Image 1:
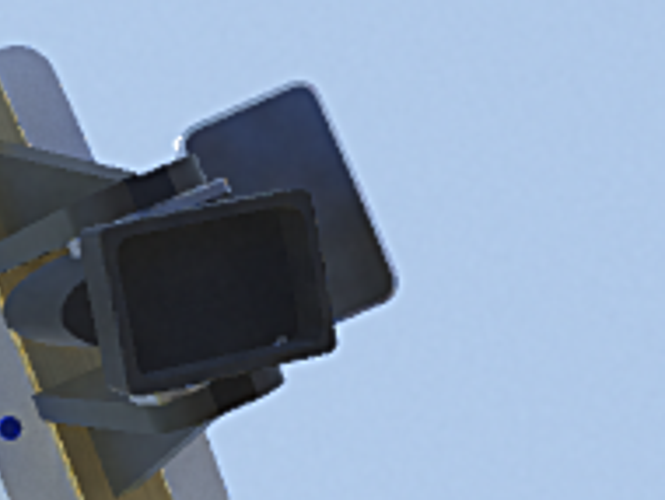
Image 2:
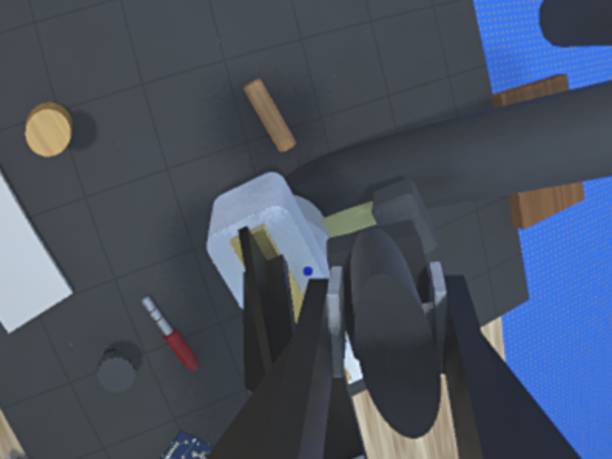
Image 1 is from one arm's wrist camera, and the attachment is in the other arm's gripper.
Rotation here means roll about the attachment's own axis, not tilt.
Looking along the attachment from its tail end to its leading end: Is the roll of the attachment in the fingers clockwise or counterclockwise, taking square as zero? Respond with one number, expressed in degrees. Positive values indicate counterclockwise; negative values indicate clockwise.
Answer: 10
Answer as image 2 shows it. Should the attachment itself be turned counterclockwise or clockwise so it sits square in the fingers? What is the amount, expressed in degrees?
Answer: Clockwise, 10 deg
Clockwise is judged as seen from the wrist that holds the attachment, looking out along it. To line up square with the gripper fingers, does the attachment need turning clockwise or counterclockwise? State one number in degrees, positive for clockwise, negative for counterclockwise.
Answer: 10
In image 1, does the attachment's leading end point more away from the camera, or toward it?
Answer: Toward
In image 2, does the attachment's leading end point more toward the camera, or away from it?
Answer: Away
